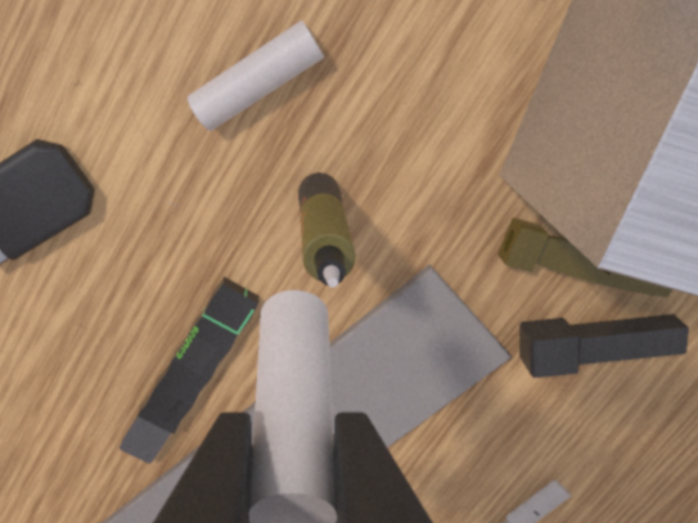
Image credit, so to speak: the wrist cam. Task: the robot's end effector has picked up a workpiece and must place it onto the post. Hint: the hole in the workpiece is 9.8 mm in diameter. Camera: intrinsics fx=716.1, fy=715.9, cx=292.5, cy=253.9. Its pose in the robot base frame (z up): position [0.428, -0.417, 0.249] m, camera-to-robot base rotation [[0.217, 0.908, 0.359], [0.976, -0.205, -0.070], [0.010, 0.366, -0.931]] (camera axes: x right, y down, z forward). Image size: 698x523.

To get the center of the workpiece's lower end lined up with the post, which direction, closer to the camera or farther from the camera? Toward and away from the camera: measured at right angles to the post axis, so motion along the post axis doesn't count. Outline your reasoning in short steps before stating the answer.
Leading end at (294, 314), post at (332, 282)
Gap along the axis ≈ 35.2 mm
Pushed straight on, it lands at (292, 251)
Its miss has a component of 34.6 px closer to the camera
Scale that way ≈ 3.65 px/mm
Offset = 34.6 / 3.65 = 9.5 mm
Answer: Farther
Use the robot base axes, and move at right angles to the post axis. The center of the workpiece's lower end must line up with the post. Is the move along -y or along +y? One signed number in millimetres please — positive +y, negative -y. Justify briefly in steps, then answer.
Move right ≈ 9.4 mm, along [0.12, 0.99, 0.00]
Move farther from the camera ≈ 9.5 mm, along [0.99, -0.12, 0.00]
y: 9.4 × 0.99 + 9.5 × -0.12 = 8.2 mm
Answer: 8.2
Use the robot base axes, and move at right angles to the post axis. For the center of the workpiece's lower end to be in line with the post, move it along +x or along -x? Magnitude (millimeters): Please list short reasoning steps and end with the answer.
Move right ≈ 9.4 mm, along [0.12, 0.99, 0.00]
Move farther from the camera ≈ 9.5 mm, along [0.99, -0.12, 0.00]
x: 9.4 × 0.12 + 9.5 × 0.99 = 10.5 mm
Answer: 10.5 mm +x
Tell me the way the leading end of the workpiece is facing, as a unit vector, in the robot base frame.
[-0.30, 0.09, -0.95]
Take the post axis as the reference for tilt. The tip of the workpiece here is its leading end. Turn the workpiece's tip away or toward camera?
away
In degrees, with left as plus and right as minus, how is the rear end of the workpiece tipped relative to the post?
+3°
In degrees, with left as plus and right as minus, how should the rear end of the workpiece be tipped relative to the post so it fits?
-3°
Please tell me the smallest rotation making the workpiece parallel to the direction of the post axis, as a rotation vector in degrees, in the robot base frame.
[-5, -18, 0]
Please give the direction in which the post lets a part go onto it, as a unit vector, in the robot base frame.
[0.00, 0.00, -1.00]
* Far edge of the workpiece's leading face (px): (297, 337)
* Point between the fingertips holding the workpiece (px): (292, 455)
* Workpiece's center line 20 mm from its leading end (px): (293, 390)
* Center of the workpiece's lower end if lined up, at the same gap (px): (343, 350)
